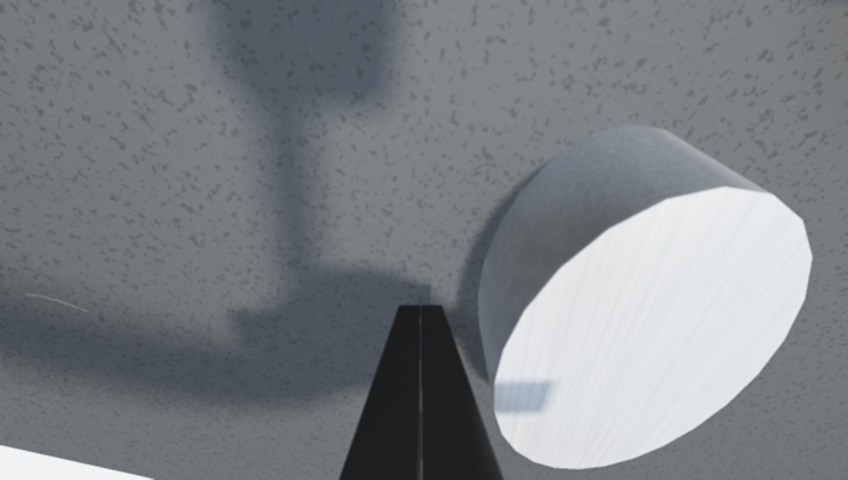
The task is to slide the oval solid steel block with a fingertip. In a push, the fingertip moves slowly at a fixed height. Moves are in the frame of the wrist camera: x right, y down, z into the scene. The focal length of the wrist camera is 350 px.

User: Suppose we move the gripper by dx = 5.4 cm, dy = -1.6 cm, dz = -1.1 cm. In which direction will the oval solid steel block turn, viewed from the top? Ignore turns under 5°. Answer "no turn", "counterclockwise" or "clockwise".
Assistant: clockwise

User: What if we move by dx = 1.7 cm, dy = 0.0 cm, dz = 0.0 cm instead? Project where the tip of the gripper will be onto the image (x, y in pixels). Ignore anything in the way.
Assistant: [467, 313]

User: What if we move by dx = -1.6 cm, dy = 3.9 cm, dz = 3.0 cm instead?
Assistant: [385, 386]

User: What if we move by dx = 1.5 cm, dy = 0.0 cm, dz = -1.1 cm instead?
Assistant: [465, 320]

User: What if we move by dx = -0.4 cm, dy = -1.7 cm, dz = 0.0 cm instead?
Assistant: [410, 268]

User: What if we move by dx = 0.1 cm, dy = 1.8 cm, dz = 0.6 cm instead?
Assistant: [423, 358]
